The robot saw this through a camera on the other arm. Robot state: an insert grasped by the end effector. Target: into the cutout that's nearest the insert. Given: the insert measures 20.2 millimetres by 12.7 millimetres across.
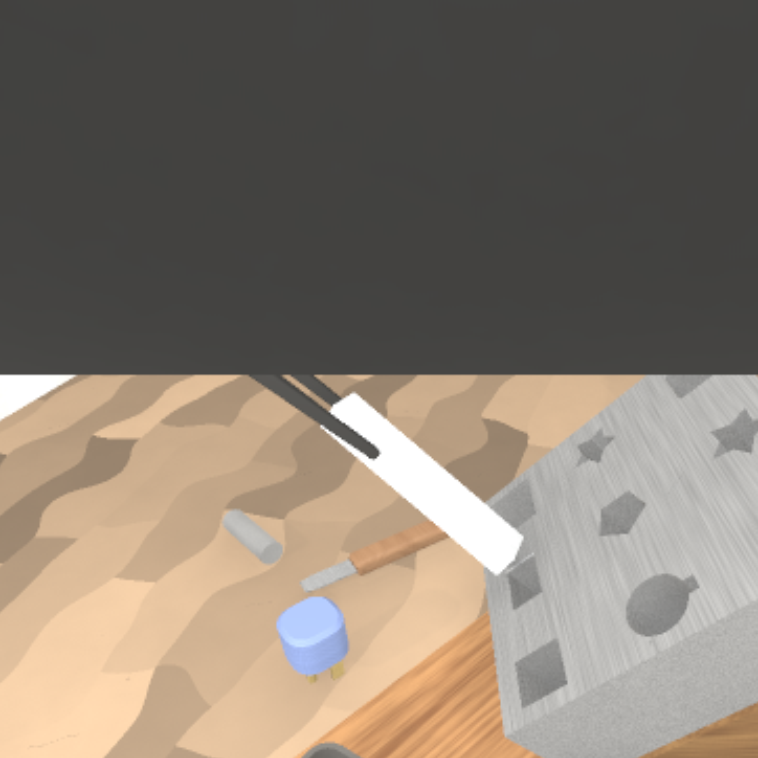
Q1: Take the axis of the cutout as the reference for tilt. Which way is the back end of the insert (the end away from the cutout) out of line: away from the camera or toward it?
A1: Away from the camera
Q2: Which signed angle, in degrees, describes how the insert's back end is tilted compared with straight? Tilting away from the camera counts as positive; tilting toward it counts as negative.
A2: +24°
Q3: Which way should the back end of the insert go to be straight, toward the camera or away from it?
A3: Toward the camera, by 24°.
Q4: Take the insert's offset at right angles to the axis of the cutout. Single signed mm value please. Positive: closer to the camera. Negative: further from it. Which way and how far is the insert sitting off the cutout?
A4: -10.6
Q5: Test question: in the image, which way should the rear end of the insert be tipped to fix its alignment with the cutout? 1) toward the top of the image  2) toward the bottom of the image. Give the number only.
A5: 2
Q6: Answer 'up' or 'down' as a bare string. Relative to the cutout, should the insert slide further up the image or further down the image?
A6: down
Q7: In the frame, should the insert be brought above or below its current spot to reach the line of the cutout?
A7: Below
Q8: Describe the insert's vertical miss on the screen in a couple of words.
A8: Too far up
